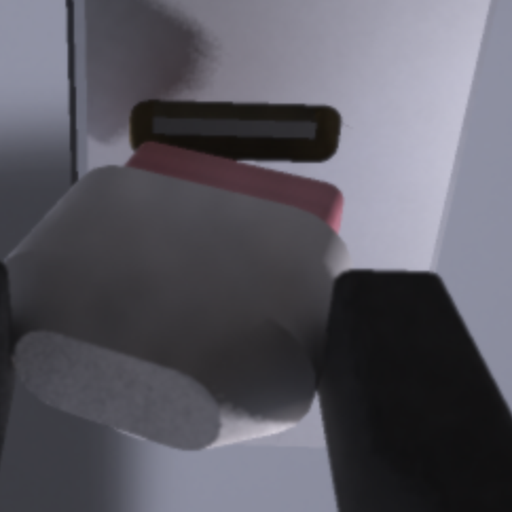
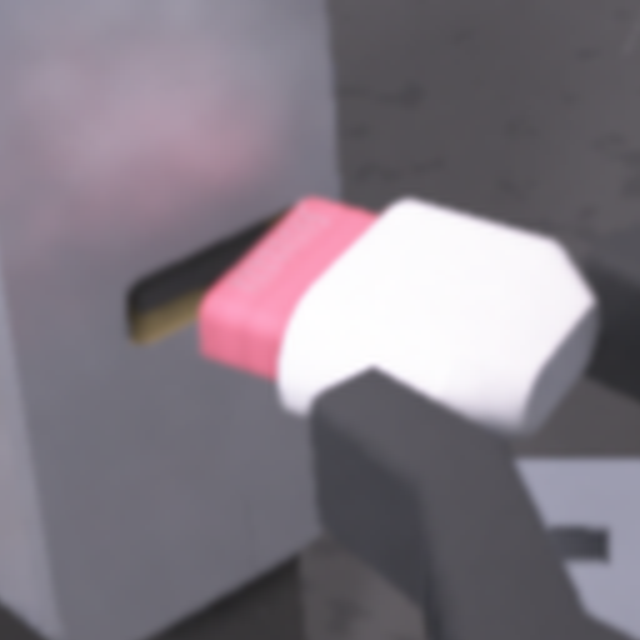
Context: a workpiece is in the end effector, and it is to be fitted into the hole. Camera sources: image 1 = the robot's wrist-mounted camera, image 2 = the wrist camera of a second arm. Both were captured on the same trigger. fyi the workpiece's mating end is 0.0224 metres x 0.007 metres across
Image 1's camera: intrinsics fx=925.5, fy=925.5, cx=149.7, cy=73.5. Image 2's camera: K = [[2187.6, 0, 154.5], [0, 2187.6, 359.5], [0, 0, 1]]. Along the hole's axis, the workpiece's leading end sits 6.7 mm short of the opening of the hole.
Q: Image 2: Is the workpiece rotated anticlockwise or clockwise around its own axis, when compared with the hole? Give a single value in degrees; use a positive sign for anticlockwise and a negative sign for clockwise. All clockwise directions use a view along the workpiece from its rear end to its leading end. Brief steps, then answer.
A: Across its leading end, its midline runs from [258, 244] to [259, 304]
Matched to the hole, that would run from [258, 244] to [259, 304]
So it's rolled about 0°
Answer: 0
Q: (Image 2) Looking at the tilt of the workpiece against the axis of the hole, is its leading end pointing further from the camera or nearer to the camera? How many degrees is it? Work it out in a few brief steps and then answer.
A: If it were straight, the workpiece would be seen about 46° from end-on
It's seen about 66° from end-on
Its rear end leans 66 - 46 = 20° further from the camera, so its leading end points nearer to the camera
Answer: nearer, 20°
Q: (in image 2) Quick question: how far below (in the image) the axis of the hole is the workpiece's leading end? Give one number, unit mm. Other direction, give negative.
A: -2.0
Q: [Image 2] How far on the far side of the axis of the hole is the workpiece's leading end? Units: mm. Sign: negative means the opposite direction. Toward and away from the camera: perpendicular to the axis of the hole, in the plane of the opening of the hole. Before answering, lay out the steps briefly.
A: Image 2: leading end at [259, 275], hole at [217, 275]
Image 1: leading end at [236, 189], hole at [234, 131]
Let g be the gap along the axis, d the offset away from image 2's camera, and s the offset downward in image 2
s ≈ -2.0 mm
In image 2 it looks 3.5 mm out along the axis: 0.71 g + 0.7 d = 3.5
In image 1 it looks 6.0 mm out along the axis: 0.56 g - 0.66 d - 0.5 s = 6.0
Solving: g = 6.8 mm, d = -1.8 mm
Answer: -1.8
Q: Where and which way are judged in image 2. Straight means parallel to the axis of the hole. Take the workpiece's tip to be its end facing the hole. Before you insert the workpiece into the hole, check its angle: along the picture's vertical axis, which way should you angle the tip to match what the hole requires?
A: Up
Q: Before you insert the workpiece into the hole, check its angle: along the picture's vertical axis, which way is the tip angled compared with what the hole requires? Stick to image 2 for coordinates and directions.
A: Down
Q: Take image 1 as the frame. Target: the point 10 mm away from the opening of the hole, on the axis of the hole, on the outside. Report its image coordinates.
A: [240, 187]
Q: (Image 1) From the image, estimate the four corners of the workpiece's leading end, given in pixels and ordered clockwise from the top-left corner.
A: [138, 137], [346, 185], [337, 243], [136, 193]
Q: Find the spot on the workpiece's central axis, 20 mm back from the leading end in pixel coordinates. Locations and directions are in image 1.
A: [167, 301]
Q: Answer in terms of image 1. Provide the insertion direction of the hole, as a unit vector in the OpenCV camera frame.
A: [0.02, -0.50, 0.86]
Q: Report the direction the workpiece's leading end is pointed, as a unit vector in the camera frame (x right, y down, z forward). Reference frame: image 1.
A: [0.37, -0.38, 0.85]
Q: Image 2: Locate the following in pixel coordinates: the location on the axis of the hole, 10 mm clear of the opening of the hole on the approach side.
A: [282, 311]
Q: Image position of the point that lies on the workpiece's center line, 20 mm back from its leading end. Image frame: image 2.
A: [445, 333]
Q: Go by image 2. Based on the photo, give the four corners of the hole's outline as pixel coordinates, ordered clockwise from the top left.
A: [121, 285], [303, 200], [308, 265], [130, 352]
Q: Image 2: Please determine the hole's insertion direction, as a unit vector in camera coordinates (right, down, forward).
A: [-0.60, -0.37, 0.71]
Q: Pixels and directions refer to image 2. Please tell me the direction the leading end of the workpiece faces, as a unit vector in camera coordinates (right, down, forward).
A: [-0.85, -0.29, 0.44]
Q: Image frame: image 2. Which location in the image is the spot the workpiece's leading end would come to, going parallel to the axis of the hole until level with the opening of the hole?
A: [215, 251]
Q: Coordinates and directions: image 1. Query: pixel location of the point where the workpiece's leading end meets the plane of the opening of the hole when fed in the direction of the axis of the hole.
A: [232, 152]
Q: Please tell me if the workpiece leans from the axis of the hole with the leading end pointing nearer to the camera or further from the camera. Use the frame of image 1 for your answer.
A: further
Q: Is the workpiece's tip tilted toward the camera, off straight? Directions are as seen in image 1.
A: No.
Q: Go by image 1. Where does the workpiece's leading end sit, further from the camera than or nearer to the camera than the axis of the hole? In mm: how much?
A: further, 2.7 mm
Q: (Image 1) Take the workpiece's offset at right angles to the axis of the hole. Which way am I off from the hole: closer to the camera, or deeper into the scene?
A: Deeper into the scene.
